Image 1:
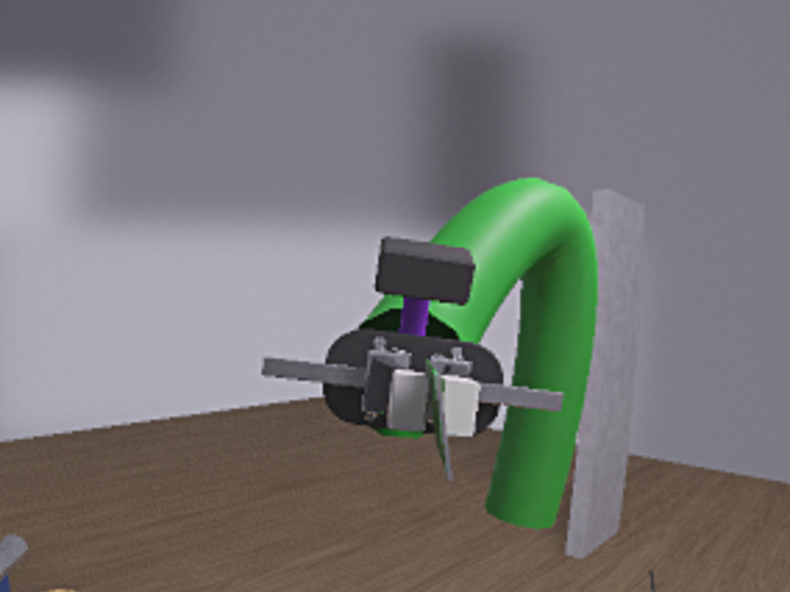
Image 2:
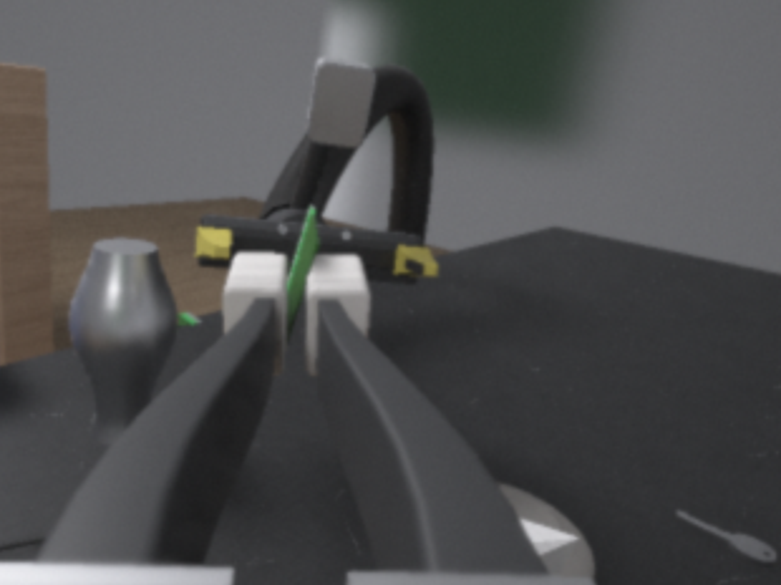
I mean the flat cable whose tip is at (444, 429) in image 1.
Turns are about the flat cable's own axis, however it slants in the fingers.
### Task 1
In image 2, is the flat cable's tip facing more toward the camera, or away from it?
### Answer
Away

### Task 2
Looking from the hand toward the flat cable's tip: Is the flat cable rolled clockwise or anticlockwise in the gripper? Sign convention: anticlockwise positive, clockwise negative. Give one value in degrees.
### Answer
-15.0
